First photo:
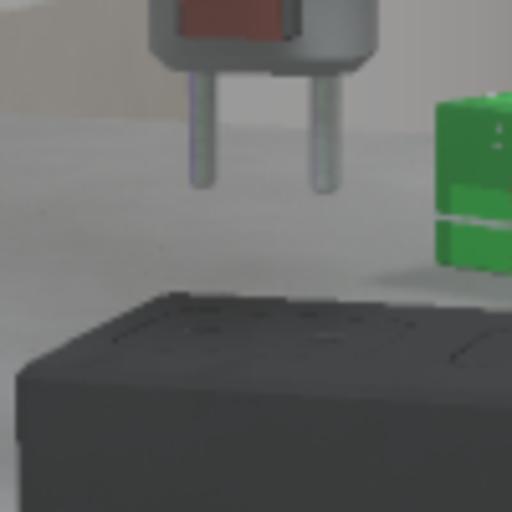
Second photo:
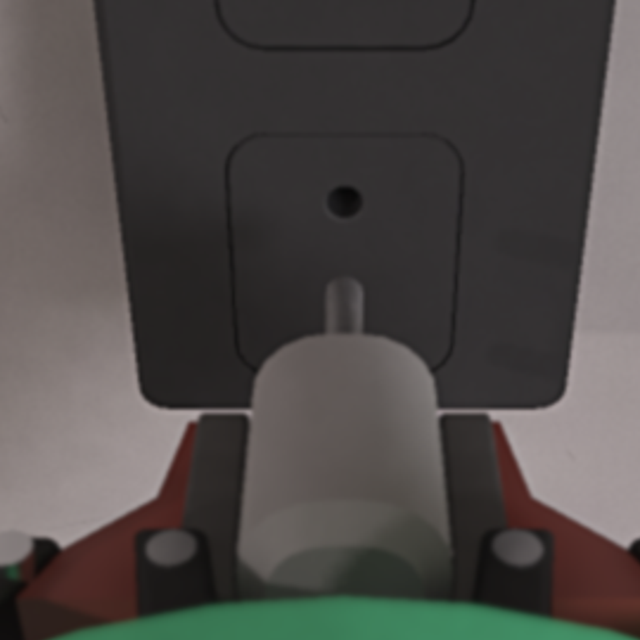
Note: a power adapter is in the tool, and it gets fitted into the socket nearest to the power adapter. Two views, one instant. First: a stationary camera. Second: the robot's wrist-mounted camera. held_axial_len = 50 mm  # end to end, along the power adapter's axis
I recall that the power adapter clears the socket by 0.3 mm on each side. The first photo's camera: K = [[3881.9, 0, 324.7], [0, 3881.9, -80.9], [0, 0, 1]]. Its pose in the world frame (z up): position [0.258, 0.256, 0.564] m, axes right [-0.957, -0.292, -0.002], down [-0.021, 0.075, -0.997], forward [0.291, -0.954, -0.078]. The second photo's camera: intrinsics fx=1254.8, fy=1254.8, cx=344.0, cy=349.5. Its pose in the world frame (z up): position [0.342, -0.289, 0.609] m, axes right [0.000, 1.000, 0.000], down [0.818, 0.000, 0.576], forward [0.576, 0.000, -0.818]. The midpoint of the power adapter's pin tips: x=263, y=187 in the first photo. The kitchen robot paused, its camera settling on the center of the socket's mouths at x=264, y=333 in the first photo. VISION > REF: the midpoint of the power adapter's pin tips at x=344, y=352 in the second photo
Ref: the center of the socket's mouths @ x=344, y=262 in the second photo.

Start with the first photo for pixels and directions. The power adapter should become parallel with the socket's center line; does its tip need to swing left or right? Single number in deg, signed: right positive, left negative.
0
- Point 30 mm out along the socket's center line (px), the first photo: x=263, y=134
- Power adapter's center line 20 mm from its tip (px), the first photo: x=263, y=53
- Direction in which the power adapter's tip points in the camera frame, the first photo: [0.00, 1.00, 0.08]
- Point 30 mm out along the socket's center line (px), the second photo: x=344, y=390
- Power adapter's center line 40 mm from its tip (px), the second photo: x=344, y=581
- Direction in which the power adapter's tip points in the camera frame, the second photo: [0.00, -0.58, 0.82]
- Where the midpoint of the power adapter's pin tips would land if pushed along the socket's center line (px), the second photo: x=344, y=262
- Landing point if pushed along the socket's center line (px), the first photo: x=264, y=333
